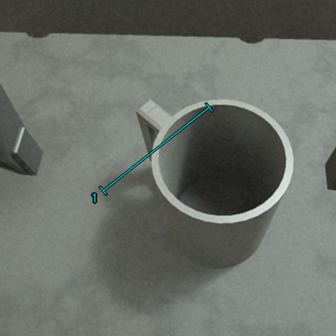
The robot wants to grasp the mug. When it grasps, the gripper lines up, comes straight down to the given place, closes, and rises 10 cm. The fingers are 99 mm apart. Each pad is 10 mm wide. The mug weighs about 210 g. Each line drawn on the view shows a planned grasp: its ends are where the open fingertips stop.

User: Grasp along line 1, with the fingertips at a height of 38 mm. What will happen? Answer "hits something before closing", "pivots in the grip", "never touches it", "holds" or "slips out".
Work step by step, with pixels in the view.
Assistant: Open fingertips: (103, 190) and (209, 107)
Way in: clear.
The fingers overlap it by 47 mm from their tips.
Width at the pads: 11 mm
Once gripped, the pads press on it head-on.
Weight: about 210 g
Center of mass: (211, 191), 51 mm horizontally from the middle of where it's gripped
The pads can hold that.
Answer: holds
